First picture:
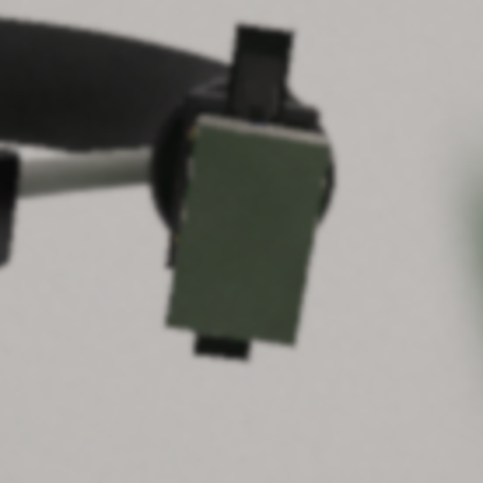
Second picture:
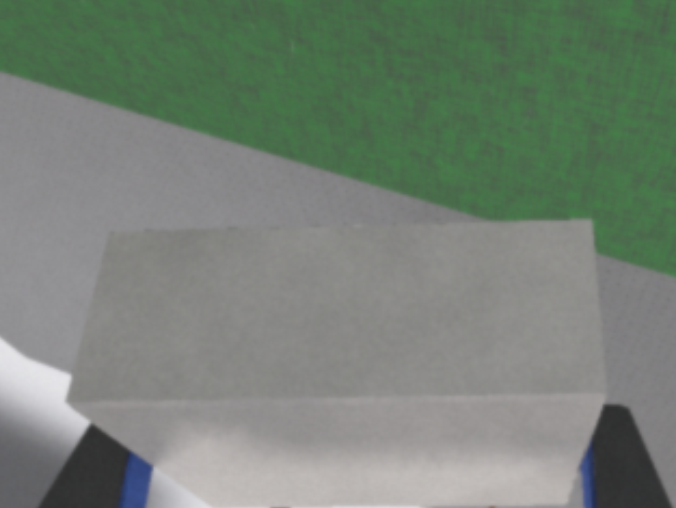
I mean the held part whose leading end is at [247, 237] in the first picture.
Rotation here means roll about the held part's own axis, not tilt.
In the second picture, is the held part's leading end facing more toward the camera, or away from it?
away
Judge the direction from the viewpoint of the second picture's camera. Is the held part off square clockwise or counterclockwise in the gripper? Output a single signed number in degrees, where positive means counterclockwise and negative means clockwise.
2
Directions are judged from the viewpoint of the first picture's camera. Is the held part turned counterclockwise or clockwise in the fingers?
clockwise
